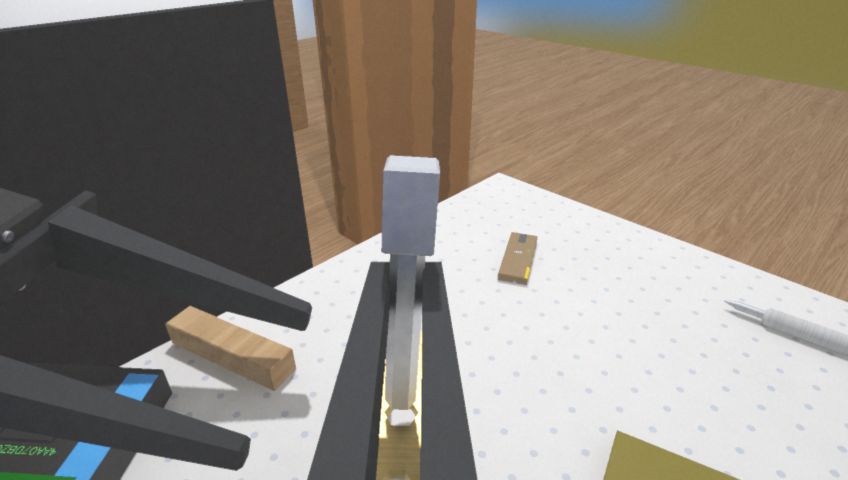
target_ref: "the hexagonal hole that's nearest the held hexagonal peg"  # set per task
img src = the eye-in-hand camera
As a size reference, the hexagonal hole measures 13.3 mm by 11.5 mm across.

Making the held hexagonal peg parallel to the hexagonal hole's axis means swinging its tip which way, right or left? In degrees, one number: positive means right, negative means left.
4

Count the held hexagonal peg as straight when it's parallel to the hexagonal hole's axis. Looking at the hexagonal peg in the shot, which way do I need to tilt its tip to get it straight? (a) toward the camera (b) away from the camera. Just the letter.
b

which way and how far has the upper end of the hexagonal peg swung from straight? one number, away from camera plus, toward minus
+11°

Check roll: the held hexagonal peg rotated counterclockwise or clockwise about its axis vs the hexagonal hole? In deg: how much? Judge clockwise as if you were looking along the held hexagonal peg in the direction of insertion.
counterclockwise, 1°

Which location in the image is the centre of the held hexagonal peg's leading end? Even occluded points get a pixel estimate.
[400, 401]

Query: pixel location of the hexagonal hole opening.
[401, 412]

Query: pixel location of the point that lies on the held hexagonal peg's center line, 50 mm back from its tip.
[406, 280]

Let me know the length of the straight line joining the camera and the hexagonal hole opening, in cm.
20.1 cm

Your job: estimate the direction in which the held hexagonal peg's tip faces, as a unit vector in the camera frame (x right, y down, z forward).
[-0.06, 0.93, 0.37]

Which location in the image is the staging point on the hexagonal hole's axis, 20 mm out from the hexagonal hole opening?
[399, 375]

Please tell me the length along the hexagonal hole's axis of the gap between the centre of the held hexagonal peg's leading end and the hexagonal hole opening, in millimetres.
6 mm

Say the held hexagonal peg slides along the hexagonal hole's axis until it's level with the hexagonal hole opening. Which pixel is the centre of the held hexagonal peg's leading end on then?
[400, 412]
